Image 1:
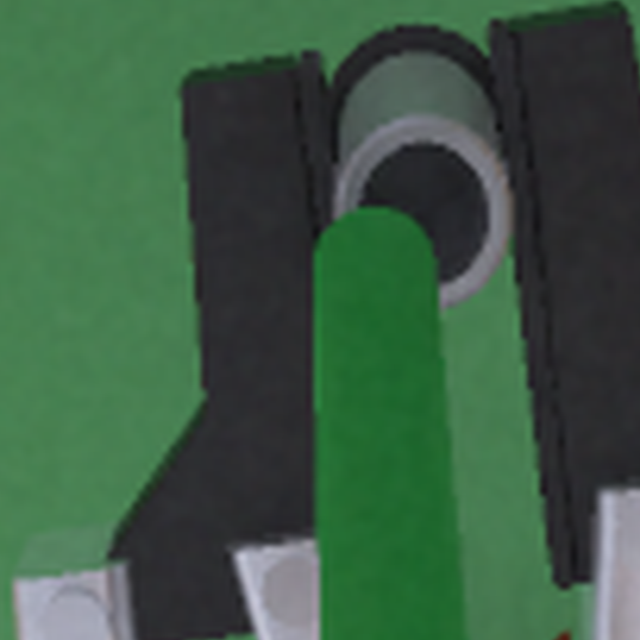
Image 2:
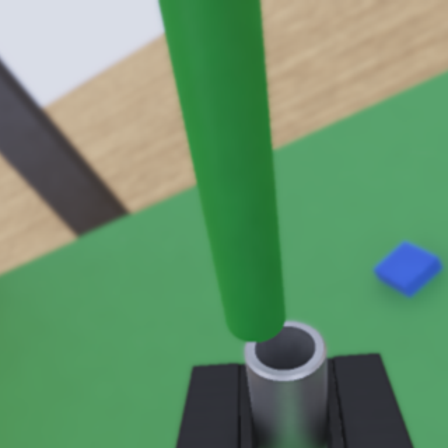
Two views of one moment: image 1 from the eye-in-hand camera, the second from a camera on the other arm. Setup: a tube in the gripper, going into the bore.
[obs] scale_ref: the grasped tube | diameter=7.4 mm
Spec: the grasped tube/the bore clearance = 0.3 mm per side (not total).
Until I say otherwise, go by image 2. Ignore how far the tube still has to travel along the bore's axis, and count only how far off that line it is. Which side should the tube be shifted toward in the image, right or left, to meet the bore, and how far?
Right, 3 mm
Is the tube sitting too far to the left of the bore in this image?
Yes
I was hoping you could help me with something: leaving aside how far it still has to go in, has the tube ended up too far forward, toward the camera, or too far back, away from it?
forward
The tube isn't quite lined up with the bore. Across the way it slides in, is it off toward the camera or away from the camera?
toward
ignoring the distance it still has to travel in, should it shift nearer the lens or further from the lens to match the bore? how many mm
further from the lens, 1 mm
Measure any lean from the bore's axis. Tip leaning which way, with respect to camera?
Away from the camera.
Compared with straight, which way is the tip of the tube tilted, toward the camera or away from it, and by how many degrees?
Away from the camera, 11°
